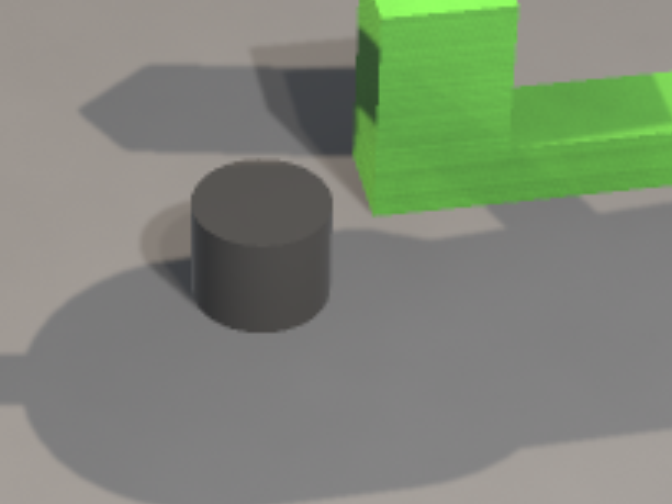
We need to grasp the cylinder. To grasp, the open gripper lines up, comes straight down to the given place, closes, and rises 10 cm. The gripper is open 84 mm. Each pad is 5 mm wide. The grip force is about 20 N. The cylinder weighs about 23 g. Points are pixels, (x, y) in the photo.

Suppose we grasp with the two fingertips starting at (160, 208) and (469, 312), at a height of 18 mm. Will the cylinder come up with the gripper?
Yes.
